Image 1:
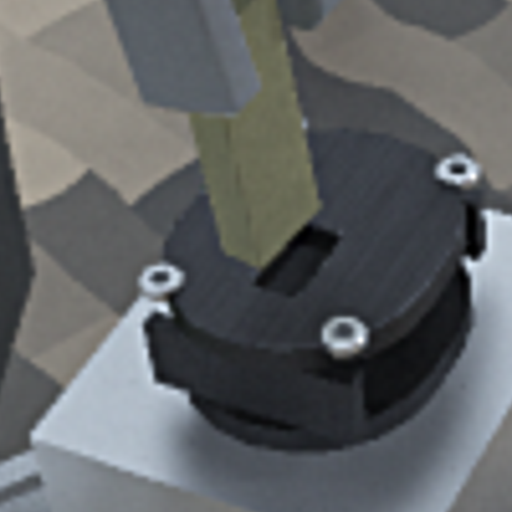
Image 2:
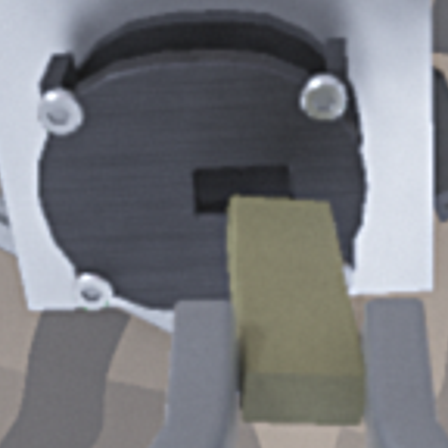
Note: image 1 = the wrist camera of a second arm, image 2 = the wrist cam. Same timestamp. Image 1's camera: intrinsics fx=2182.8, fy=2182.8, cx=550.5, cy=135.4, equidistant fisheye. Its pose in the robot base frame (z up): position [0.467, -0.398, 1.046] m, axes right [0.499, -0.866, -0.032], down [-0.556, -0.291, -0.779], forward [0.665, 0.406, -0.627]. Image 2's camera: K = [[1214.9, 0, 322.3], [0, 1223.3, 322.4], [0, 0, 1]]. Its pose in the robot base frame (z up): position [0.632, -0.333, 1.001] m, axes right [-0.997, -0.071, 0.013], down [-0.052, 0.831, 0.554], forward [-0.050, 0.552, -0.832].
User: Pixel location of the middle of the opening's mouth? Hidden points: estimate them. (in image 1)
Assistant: (296, 257)

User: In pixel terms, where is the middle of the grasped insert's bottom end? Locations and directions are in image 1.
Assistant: (272, 228)

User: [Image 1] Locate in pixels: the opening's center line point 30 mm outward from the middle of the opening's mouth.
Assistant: (271, 81)

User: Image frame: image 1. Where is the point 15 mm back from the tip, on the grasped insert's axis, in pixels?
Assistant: (252, 145)

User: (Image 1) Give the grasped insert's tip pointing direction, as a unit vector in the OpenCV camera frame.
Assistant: [0.08, 0.73, 0.68]

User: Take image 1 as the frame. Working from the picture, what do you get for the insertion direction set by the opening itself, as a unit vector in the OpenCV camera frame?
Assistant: [0.03, 0.78, 0.63]

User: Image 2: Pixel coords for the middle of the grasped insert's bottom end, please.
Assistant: (278, 221)

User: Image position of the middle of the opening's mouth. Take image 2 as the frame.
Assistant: (242, 191)

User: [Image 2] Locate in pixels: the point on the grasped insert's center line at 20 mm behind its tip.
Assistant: (290, 305)

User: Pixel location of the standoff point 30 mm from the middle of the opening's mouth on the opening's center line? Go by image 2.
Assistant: (232, 310)

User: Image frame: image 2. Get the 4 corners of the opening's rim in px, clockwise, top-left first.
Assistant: (191, 171), (289, 165), (293, 212), (196, 217)

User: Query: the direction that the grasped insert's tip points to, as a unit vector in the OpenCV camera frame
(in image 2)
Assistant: [-0.10, -0.56, 0.82]

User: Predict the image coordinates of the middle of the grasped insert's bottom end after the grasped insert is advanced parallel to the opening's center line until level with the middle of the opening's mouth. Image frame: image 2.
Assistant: (279, 188)

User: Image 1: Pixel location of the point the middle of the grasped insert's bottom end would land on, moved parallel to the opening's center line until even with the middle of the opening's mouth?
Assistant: (280, 281)

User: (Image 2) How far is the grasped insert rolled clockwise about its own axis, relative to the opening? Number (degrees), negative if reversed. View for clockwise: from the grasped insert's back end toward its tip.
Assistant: 10

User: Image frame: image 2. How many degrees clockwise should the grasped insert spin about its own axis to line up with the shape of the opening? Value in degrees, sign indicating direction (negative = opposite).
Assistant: -10

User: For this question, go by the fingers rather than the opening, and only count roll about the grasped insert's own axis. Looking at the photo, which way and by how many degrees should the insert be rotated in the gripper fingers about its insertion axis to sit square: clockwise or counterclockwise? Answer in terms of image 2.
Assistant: counterclockwise, 7°

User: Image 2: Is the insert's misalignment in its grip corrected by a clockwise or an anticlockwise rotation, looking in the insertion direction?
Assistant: Anticlockwise

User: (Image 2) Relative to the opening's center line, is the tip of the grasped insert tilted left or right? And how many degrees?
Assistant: 5 degrees left

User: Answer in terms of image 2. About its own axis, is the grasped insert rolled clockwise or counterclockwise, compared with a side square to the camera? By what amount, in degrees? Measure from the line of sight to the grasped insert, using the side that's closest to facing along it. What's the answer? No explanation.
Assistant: 14 degrees clockwise

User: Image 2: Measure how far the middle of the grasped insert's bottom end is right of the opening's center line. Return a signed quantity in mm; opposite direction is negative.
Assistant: 5.1

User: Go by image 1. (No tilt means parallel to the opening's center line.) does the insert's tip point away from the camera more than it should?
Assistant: yes

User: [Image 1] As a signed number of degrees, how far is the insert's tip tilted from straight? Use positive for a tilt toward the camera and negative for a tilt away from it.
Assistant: -4°

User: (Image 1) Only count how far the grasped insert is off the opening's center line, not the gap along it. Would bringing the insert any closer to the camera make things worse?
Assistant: Yes
